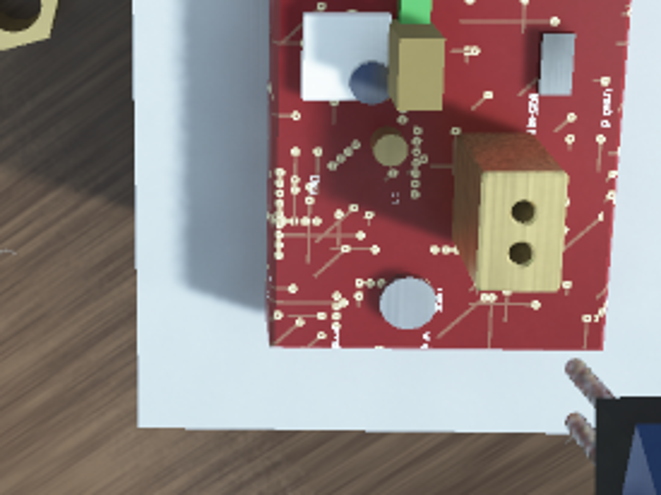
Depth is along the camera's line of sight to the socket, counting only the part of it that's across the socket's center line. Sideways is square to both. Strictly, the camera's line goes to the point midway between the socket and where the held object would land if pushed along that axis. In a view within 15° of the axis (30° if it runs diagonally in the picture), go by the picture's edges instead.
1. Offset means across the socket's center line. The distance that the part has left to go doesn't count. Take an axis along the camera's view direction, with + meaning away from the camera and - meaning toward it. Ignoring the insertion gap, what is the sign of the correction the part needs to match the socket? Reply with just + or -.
-

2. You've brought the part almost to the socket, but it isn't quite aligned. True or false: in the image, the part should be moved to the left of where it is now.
False

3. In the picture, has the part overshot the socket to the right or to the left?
It has overshot to the left.

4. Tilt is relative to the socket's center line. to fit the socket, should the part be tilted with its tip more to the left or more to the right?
right

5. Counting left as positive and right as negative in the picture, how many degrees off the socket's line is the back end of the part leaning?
-7°

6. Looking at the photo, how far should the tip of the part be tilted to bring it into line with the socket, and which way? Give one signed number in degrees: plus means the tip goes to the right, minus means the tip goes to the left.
7°

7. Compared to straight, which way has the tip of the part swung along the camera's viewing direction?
Away from the camera

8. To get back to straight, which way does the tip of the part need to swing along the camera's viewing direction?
Toward the camera

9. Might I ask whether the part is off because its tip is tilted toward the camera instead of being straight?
No
